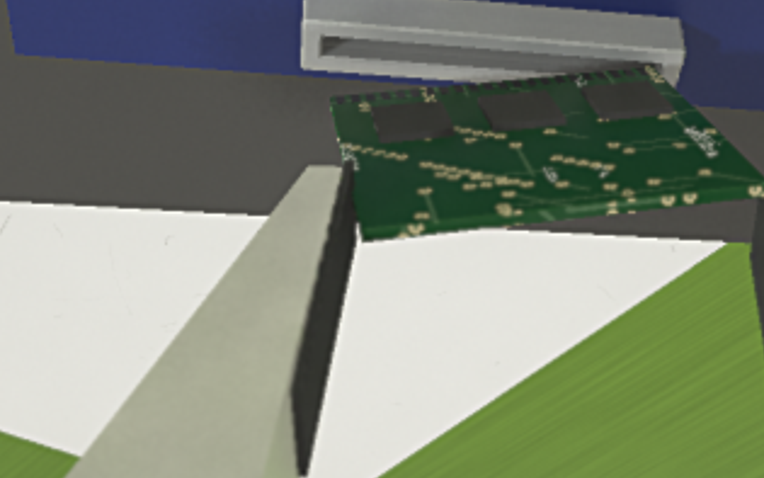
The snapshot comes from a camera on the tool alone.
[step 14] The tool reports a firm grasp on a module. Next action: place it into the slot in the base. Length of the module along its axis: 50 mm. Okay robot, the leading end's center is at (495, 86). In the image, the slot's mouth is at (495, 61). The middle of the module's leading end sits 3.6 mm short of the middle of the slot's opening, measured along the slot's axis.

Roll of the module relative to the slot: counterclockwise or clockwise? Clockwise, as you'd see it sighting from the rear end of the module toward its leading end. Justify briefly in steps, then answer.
Across its leading end, its midline runs from (332, 101) to (650, 71)
Matched to the slot, that would run from (332, 80) to (649, 92)
So it's rolled about 8° counterclockwise
Answer: counterclockwise

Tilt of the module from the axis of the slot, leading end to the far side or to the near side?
far side

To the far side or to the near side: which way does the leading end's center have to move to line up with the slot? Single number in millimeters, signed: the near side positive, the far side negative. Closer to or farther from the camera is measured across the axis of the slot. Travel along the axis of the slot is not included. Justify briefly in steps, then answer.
Leading end at (495, 86), slot at (495, 61)
Gap along the axis ≈ 3.6 mm
Pushed straight in, it lands at (494, 68)
Its miss has a component of 6.5 px to the far side
Scale that way ≈ 5.13 px/mm
Offset = 6.5 / 5.13 = 1.3 mm
Answer: +1.3

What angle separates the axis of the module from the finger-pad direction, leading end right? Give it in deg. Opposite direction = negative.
-12

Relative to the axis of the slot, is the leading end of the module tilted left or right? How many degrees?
left, 9 deg

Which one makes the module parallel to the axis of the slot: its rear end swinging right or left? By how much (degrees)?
left, 9 deg

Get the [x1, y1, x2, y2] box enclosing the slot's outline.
[322, 38, 663, 84]

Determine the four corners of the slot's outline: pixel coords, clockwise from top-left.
(323, 38), (663, 65), (657, 84), (322, 57)

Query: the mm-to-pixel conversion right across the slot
7.2
